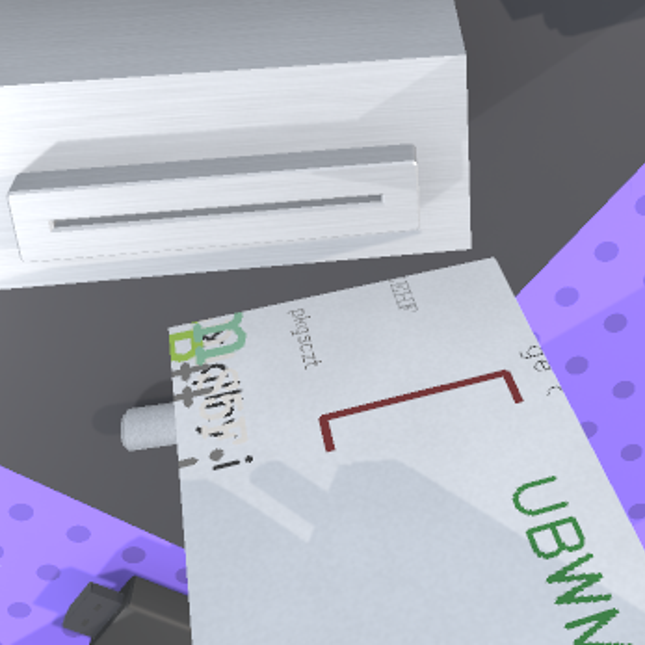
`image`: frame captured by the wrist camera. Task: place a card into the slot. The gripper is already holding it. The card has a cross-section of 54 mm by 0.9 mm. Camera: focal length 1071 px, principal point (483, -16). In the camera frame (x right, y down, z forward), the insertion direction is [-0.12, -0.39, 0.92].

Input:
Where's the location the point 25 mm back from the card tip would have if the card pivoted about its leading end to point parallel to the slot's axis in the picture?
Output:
(336, 405)
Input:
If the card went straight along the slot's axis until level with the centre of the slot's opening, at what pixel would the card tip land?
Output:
(338, 252)
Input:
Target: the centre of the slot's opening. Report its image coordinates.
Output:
(219, 212)
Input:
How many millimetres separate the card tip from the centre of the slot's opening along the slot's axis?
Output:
11 mm
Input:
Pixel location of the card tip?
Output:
(338, 292)
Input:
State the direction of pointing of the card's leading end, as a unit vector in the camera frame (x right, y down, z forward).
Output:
[-0.31, -0.39, 0.87]
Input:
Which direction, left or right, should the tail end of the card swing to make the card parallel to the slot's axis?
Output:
Left
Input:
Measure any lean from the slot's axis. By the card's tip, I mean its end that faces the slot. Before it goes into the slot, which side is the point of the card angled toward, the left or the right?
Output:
It's angled toward the left.
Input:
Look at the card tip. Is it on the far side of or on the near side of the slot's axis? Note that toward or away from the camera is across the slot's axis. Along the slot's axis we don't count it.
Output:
Far side
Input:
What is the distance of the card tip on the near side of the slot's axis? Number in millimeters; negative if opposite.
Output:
-7
